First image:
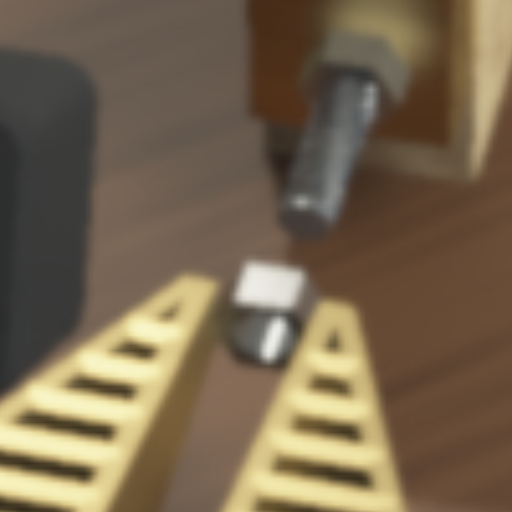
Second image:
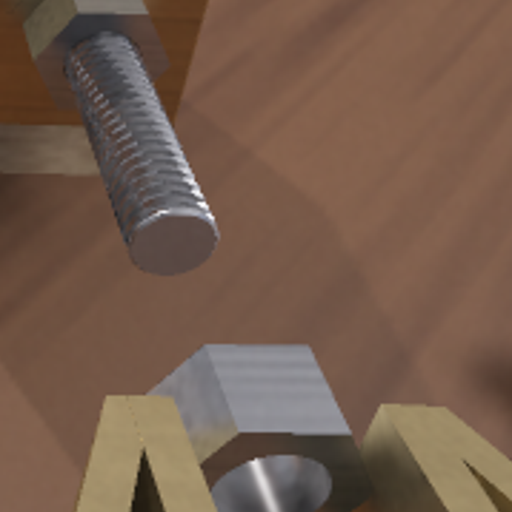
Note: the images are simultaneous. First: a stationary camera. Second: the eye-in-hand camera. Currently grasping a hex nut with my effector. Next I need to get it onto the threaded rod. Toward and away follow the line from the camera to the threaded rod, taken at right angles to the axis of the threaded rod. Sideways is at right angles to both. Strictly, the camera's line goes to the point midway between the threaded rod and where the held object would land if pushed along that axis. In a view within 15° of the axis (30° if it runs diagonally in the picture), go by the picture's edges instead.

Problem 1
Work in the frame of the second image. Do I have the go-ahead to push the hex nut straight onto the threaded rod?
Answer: Yes. It's lined up and straight, so guide it straight on.

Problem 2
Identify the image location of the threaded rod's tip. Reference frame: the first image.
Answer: (304,222)

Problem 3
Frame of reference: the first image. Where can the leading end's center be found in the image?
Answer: (276,299)

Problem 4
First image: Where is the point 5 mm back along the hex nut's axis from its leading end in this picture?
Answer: (267,326)

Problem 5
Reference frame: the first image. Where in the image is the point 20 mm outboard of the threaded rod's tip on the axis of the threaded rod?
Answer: (266,329)

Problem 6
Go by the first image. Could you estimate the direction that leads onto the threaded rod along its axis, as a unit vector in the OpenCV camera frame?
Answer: [0.09, -0.61, 0.78]

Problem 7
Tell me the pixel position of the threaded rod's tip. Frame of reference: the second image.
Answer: (174,245)

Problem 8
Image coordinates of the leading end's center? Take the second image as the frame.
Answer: (233,401)

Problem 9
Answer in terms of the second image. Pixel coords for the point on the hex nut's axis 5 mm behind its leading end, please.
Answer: (259,467)

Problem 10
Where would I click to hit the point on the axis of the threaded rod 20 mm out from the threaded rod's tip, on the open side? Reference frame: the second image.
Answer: (264,475)

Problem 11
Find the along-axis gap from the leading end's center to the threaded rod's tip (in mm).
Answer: 14 mm

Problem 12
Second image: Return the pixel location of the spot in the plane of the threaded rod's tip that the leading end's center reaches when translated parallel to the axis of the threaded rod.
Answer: (173,246)

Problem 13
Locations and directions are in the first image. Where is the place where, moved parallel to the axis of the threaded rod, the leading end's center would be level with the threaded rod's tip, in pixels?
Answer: (303,222)
